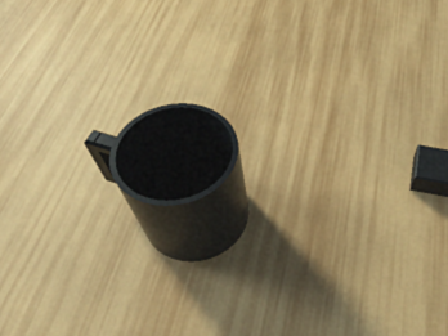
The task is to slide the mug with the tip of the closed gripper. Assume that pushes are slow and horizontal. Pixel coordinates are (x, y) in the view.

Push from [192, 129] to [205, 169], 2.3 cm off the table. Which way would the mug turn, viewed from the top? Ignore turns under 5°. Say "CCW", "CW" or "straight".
CW
